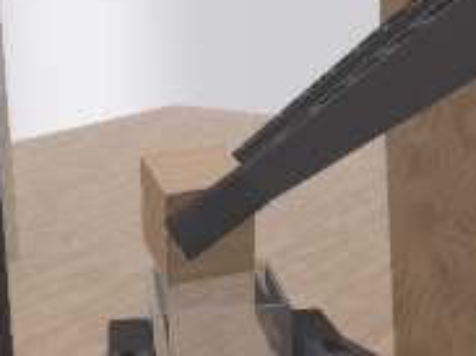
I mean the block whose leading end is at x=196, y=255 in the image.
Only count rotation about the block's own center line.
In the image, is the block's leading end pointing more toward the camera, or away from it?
Away
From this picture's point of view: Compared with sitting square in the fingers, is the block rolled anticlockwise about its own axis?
Yes
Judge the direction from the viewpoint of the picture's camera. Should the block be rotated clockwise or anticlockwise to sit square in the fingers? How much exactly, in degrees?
Clockwise, 12.1°
